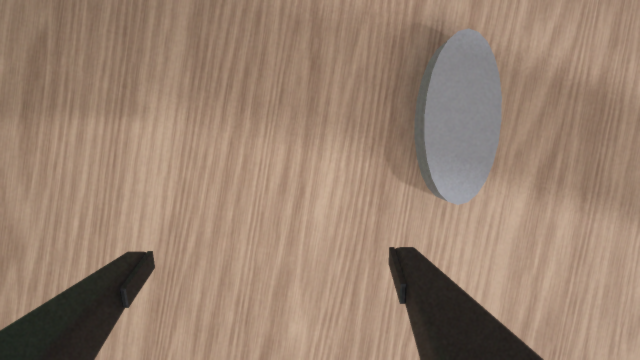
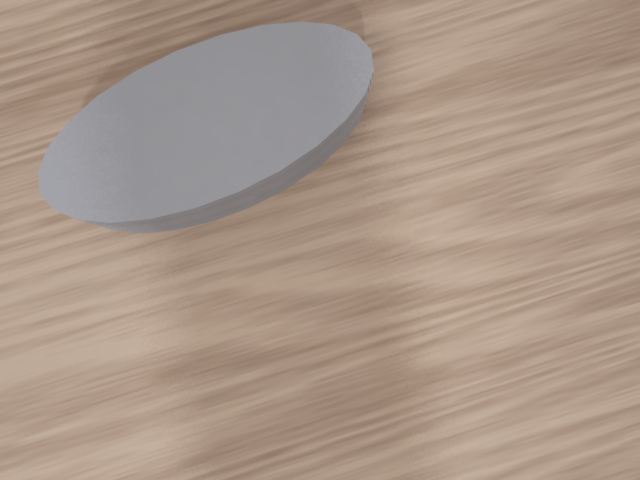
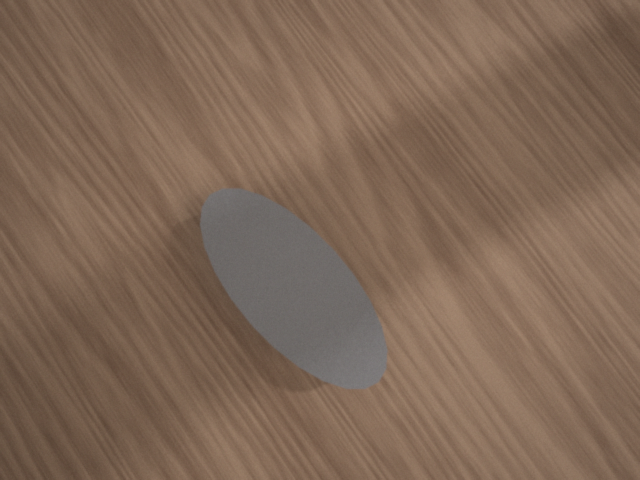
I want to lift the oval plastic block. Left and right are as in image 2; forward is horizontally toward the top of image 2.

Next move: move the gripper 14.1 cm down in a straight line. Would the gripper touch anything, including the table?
No.
